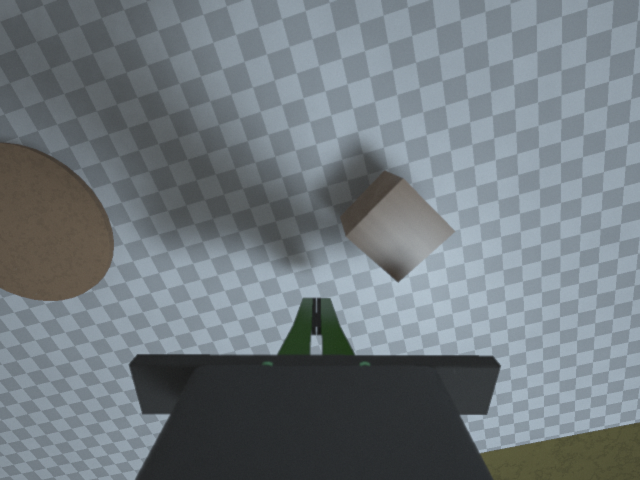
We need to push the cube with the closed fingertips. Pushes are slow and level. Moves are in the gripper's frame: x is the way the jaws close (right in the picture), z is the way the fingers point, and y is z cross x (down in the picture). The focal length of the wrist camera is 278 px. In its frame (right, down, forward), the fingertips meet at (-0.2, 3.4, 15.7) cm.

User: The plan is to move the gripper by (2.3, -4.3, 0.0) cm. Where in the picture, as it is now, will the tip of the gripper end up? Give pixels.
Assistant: (361, 227)

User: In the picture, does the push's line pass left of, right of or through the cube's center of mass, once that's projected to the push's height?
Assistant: Left of it

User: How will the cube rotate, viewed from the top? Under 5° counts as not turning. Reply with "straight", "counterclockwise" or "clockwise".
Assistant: clockwise
